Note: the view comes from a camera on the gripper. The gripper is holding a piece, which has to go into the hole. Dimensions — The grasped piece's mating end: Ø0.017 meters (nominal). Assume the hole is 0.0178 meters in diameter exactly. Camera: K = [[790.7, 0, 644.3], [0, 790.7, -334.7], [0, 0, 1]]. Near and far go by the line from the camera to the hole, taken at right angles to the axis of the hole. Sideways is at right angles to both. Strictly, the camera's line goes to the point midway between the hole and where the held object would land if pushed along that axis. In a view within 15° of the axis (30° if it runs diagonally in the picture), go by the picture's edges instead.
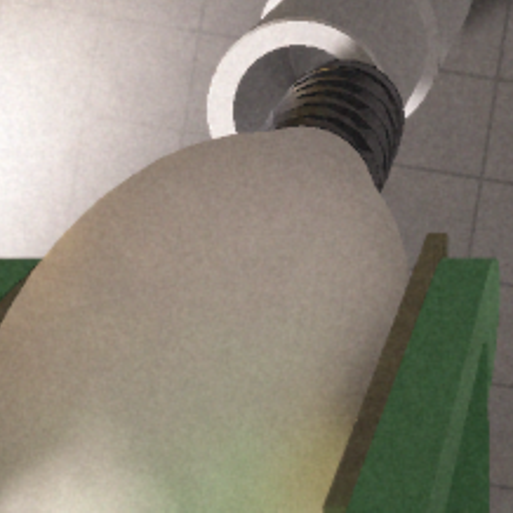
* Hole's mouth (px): (298, 110)
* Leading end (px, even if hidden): (343, 119)
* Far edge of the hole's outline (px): (259, 163)
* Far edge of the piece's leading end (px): (308, 167)
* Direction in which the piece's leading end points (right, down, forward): [-0.07, 0.02, 1.00]
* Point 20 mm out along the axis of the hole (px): (218, 212)
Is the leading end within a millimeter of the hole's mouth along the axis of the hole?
Yes
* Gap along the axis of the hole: 0.7 mm
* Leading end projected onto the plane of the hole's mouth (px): (345, 116)
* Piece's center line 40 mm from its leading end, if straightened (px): (161, 393)
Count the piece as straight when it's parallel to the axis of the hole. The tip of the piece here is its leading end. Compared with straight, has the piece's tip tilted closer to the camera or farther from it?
Farther from the camera.
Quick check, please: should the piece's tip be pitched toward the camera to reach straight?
Yes
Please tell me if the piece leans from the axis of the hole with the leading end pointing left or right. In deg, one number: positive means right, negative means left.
-3
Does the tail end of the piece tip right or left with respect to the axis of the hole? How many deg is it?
Right, 3 degrees
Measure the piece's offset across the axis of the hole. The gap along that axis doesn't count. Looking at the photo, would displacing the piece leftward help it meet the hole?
Yes
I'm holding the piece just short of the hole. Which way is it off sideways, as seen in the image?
Right.
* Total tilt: 4 degrees
